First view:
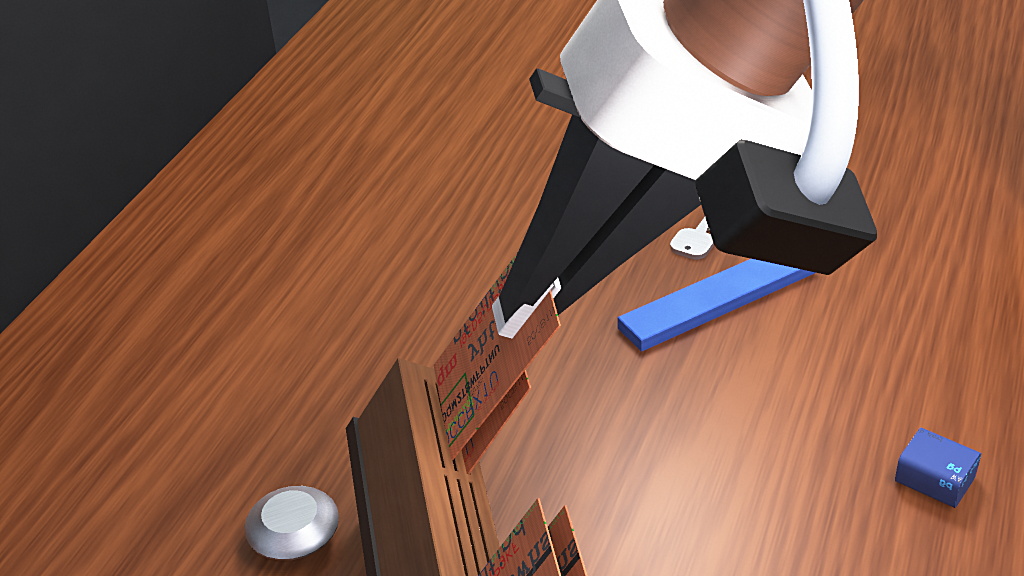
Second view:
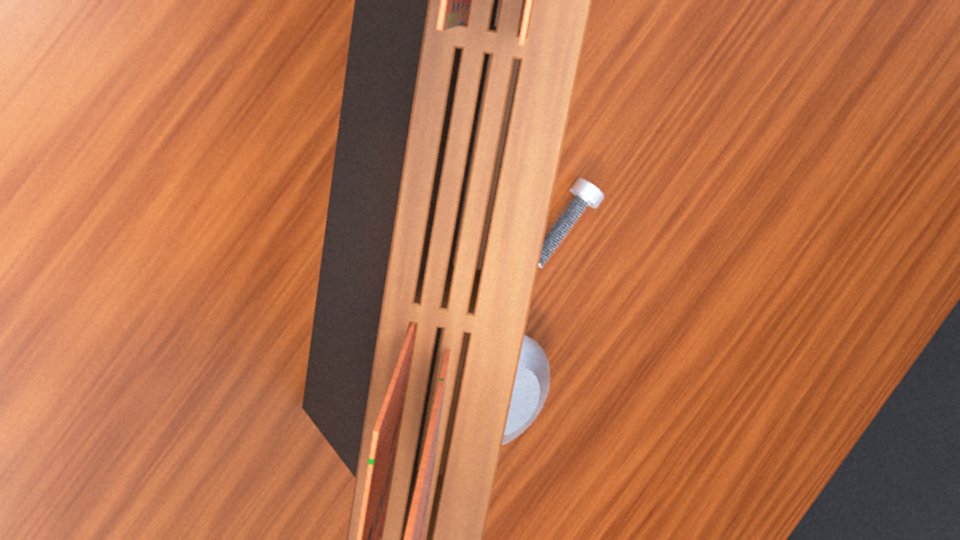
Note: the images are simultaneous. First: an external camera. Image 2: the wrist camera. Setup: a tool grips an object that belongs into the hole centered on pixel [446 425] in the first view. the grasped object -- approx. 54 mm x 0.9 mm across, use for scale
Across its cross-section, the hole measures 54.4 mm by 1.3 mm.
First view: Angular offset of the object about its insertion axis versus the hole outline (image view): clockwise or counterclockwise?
counterclockwise

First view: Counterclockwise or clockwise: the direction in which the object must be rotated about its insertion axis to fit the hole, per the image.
clockwise

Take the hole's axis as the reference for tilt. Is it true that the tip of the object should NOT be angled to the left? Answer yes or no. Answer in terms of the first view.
yes

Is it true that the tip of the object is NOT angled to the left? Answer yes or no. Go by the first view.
no

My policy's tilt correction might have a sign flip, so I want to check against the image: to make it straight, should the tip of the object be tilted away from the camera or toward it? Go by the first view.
The tip should be tilted toward the camera.

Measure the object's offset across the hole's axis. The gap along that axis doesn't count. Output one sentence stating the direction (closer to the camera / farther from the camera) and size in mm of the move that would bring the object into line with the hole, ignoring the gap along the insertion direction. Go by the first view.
Move it 0.9 mm closer to the camera.
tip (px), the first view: (442, 411)
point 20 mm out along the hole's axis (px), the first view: (468, 393)
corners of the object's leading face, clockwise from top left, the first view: (433, 367), (435, 368), (452, 457), (450, 457)
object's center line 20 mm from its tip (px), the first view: (465, 382)
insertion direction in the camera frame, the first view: [-0.50, 0.73, 0.46]
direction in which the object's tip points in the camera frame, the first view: [-0.51, 0.67, 0.53]
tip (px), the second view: (432, 464)
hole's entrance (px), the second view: (420, 439)
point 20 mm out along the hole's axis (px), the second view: (410, 484)
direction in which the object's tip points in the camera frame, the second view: [0.02, -0.20, 0.98]
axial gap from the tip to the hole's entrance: 4.3 mm
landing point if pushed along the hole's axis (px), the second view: (434, 455)
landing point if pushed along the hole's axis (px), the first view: (438, 418)
